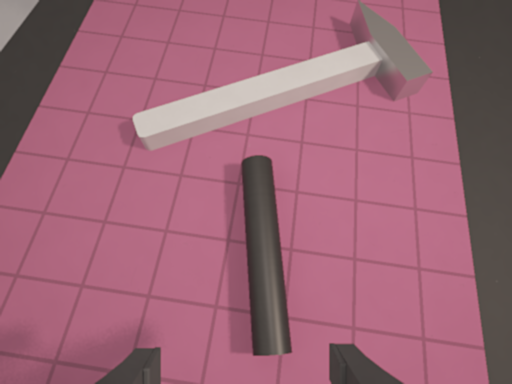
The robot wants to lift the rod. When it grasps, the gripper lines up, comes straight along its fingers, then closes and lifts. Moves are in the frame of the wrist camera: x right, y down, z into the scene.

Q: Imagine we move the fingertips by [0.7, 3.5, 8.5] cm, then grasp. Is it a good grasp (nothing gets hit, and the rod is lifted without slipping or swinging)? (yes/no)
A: yes

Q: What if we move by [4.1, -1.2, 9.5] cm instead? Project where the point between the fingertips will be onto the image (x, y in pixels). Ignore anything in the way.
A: [312, 267]

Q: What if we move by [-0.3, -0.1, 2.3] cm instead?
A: [239, 331]

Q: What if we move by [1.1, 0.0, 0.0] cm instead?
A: [276, 362]

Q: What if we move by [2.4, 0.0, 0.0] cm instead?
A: [312, 362]
